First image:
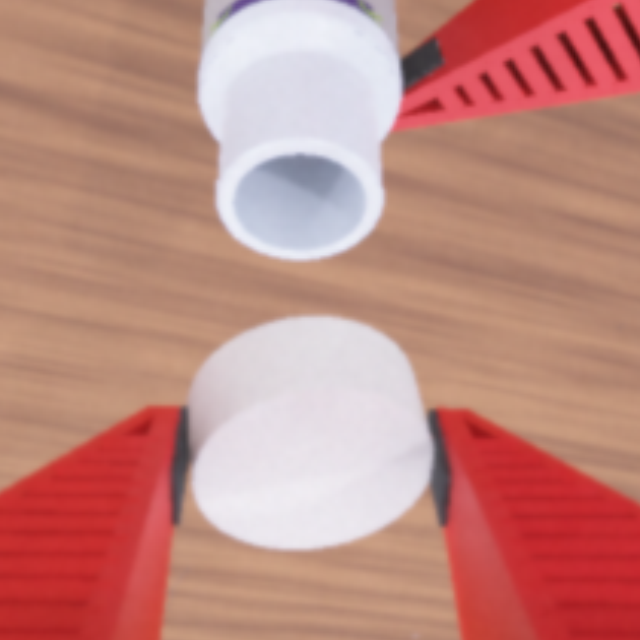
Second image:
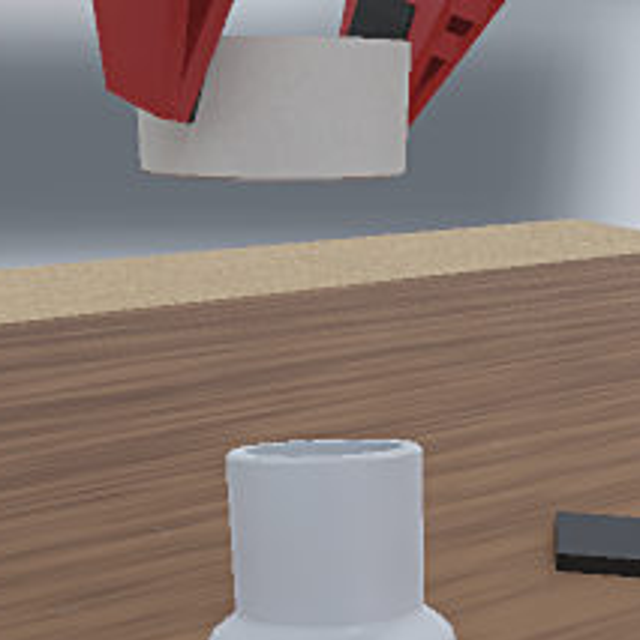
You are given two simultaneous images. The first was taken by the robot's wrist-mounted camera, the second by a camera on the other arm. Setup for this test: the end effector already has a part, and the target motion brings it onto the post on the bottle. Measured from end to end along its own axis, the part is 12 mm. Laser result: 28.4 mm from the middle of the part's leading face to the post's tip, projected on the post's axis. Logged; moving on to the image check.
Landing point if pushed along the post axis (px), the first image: (301, 231)
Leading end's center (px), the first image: (301, 401)
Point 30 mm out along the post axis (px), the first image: (299, 387)
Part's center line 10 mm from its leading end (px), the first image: (312, 463)
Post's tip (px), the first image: (299, 204)
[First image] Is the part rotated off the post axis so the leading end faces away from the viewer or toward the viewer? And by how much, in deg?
Away, 8.5°
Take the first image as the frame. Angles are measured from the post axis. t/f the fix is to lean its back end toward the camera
false
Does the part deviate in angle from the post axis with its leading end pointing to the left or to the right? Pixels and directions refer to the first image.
Left
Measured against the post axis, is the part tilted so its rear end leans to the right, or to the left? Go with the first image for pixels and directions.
Right
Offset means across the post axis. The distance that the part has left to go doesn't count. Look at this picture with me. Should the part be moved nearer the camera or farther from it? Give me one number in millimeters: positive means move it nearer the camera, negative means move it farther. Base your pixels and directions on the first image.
+5.0 mm
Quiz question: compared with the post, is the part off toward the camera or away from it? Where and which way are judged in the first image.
Away from it
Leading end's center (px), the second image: (273, 171)
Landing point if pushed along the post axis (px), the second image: (286, 447)
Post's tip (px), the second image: (323, 448)
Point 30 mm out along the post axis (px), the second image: (312, 148)
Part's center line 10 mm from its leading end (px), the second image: (272, 61)
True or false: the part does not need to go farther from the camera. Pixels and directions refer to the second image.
True
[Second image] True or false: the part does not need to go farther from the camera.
True
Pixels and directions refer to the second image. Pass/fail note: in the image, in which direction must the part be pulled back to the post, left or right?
Right
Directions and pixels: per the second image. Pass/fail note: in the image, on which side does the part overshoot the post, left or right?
Left
